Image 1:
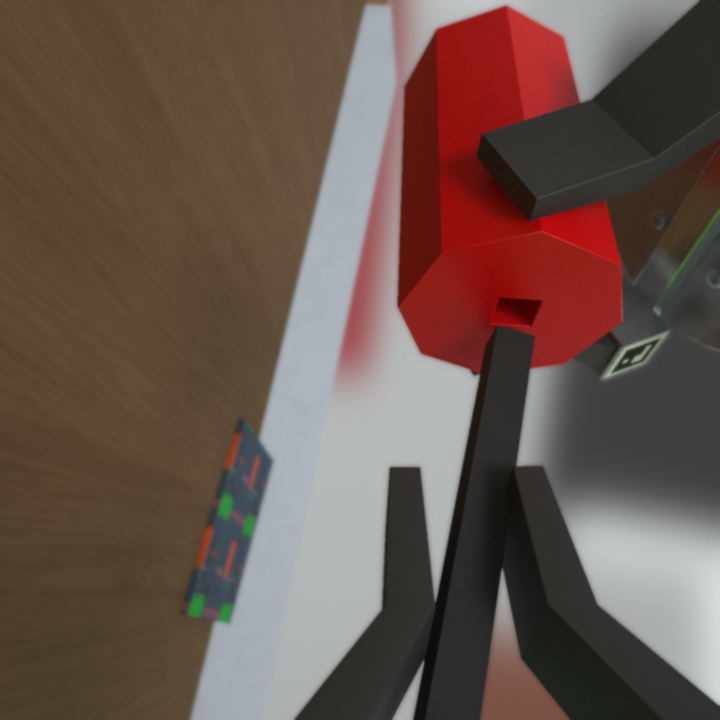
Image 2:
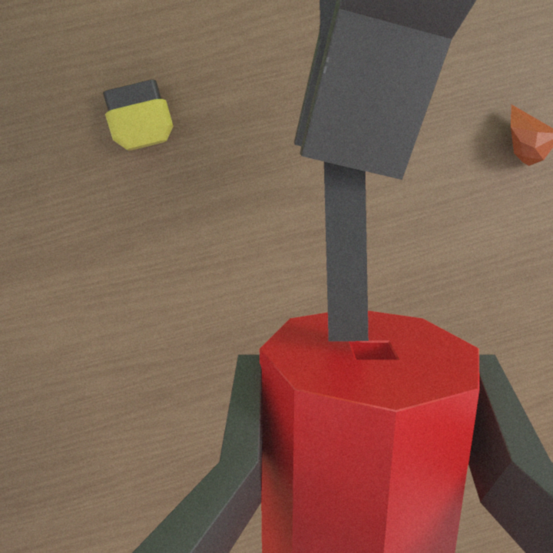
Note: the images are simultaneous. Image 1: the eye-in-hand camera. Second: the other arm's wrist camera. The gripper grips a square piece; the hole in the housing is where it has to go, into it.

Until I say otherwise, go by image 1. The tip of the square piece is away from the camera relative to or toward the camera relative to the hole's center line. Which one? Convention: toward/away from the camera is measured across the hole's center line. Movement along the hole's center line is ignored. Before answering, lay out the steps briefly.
Image 1: leading end at (509, 340), hole at (515, 313)
Image 2: leading end at (347, 336), hole at (373, 349)
Let g be the gap along the axis, d the offset away from image 1's camera, and s the offset to the right in image 1
s ≈ -1.7 mm
In image 1 it looks 5.6 mm out along the axis: 0.78 g + 0.62 d + 0.01 s = 5.6
In image 2 it looks 2.2 mm out along the axis: 0.9 g - 0.22 d - 0.38 s = 2.2
Solving: g = 3.0 mm, d = 5.3 mm
Answer: Away
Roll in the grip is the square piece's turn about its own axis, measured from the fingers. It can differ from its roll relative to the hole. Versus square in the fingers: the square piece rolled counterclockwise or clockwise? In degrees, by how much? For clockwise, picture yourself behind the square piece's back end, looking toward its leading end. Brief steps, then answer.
Across its leading end, its midline runs from (491, 334) to (527, 346)
Square in the fingers, that would run from (490, 336) to (528, 344)
So it's rolled about 8° clockwise
Answer: Clockwise, 8°
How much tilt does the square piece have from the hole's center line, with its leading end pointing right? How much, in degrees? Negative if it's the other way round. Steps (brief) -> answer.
Leading end at (509, 340)
50 mm back along its center line: (469, 576)
If it were straight, that would be at (534, 584)
The difference has a component of 63.2 px left
At about 6.12 px/mm, that's 63.2 / 6.12 = 10.3 mm
Its back end leans asin(10.3 / 50) = 12° that way, so its leading end points right
Answer: 12
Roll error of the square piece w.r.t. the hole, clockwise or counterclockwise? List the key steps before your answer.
Across its leading end, its midline runs from (491, 334) to (527, 346)
Matched to the hole, that would run from (491, 335) to (528, 344)
So it's rolled about 7° clockwise
Answer: Clockwise
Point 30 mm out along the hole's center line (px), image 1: (529, 443)
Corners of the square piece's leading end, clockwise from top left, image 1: (498, 324), (535, 335), (520, 355), (485, 344)
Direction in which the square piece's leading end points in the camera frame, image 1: [0.26, -0.81, 0.52]
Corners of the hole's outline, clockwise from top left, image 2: (350, 341), (388, 341), (397, 358), (356, 358)
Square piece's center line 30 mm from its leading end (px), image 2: (344, 192)
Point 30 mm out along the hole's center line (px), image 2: (382, 208)
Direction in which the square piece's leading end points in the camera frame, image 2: [0.04, 0.99, 0.10]
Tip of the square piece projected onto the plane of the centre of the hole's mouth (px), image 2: (347, 349)
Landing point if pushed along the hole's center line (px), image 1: (508, 329)
